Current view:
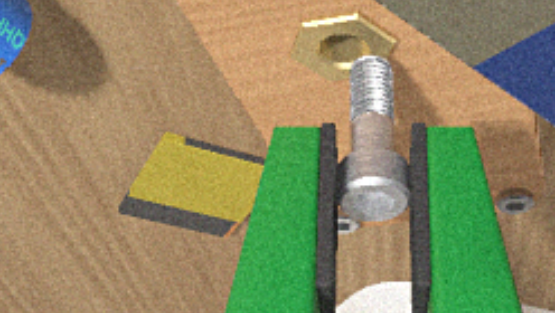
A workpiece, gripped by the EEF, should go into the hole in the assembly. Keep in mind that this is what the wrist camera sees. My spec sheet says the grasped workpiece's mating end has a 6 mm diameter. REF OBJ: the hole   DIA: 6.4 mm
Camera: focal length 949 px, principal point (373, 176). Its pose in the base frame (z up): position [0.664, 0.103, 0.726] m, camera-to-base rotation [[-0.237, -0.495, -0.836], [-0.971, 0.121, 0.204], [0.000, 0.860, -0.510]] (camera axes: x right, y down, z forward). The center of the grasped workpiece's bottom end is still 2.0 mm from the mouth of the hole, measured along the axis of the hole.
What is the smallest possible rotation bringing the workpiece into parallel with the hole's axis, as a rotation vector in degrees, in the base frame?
[-2, -5, 0]
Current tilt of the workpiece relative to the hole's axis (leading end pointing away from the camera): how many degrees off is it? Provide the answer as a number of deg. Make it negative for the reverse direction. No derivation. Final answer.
5.7
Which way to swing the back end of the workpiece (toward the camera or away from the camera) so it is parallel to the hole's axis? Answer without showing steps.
Away
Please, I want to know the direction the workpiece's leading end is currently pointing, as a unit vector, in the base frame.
[-0.09, 0.04, -0.99]
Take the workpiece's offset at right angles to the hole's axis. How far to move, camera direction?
1.2 mm toward the camera.
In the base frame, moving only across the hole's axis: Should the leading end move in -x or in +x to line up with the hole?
+x
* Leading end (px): (370, 69)
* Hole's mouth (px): (342, 51)
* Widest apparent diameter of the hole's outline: 47 px
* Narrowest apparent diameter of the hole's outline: 29 px
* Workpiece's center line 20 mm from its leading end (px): (373, 187)
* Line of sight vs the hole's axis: 51.8°
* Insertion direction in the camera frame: [0.00, -0.86, 0.51]
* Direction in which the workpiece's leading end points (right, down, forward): [-0.02, -0.81, 0.59]
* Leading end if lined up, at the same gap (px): (342, 63)
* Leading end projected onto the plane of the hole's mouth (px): (371, 57)
